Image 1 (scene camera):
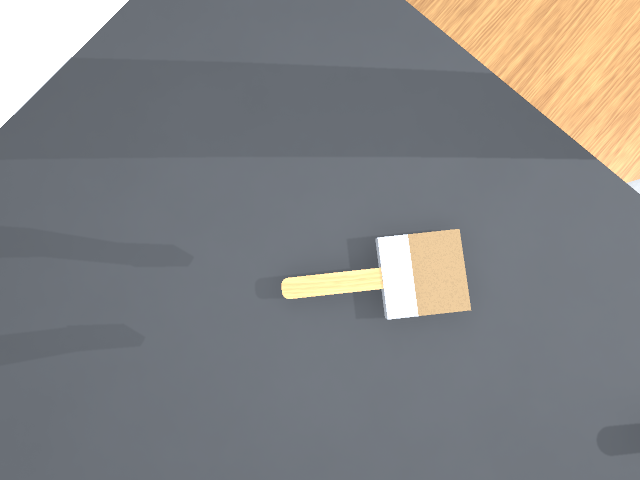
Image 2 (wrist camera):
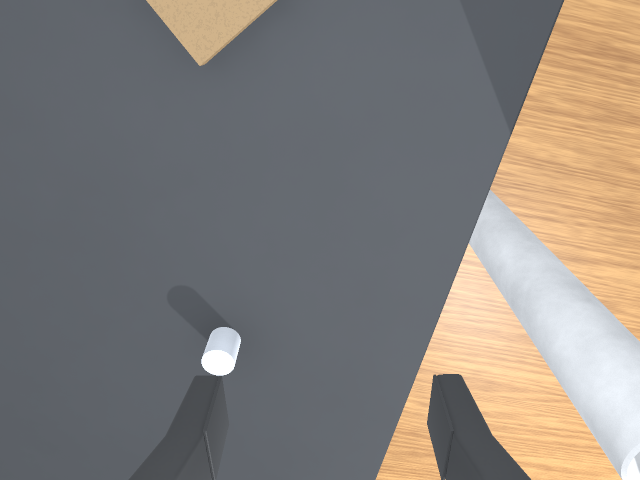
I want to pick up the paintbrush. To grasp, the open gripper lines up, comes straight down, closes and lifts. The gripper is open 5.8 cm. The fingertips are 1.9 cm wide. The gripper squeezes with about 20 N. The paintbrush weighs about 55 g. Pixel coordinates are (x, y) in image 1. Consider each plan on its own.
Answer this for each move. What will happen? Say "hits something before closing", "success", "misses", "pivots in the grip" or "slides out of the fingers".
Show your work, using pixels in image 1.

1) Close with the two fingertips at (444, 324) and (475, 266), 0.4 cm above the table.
Way in: clear.
The fingers overlap it by 0.8 cm from their tips.
They meet a corner or a slope.
That's too steep for friction to hold.
Answer: slides out of the fingers

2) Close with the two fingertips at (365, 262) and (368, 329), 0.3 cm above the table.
Way in: clear.
The fingers overlap it by 0.9 cm from their tips.
Width at the pads: 2.1 cm
Once gripped, the pads press on it head-on.
Weight: about 55 g
Center of mass: (394, 276), 2.4 cm horizontally from the middle of where it's gripped
The pads can hold that.
Answer: success

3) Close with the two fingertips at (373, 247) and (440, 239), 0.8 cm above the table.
Way in: a finger hits the paintbrush at (440, 230).
Answer: hits something before closing

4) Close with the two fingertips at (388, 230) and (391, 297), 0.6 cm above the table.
Way in: a finger hits the paintbrush at (404, 298).
Answer: hits something before closing
